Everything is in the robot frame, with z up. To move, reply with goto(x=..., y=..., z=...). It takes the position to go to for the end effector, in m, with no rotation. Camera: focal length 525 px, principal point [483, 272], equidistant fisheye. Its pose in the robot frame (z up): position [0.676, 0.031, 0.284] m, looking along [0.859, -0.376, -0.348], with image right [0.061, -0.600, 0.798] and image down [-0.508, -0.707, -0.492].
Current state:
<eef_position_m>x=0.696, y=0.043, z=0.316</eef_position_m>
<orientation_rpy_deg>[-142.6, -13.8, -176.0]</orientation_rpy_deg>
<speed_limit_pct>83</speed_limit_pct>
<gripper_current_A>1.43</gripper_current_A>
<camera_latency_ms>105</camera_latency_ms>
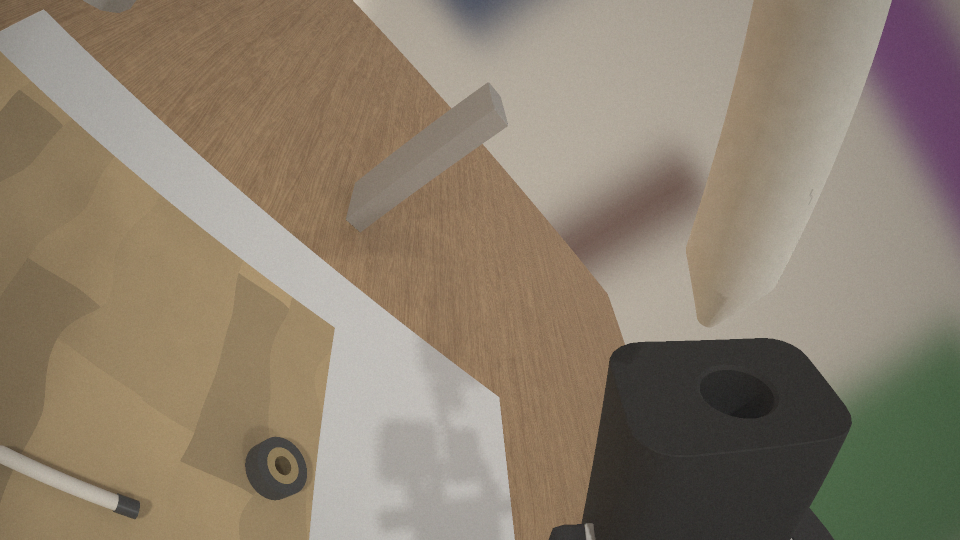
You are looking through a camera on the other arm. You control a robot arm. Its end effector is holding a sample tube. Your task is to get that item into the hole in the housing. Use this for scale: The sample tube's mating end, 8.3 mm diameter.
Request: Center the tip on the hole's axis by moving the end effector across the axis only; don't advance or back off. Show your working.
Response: Now at x=0.696, y=0.043, z=0.316
Move by x=0.008, y=-0.006, z=0.008
x: 0.696 + 0.008 = 0.704
y: 0.043 - 0.006 = 0.037
z: 0.316 + 0.008 = 0.324
Final answer: goto(x=0.704, y=0.037, z=0.324)
